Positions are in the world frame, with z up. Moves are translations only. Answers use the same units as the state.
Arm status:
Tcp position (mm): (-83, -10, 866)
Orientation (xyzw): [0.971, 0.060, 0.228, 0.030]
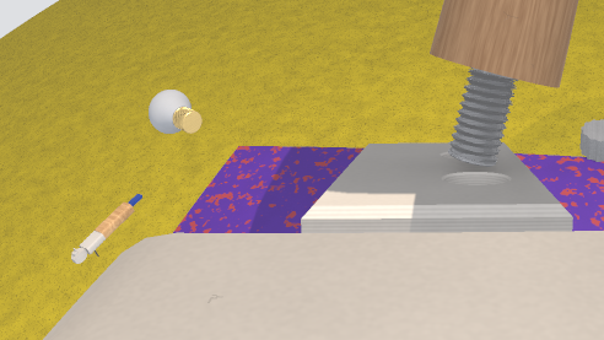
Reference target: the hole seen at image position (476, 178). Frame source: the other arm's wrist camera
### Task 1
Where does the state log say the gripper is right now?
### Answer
(-83, -10, 866)
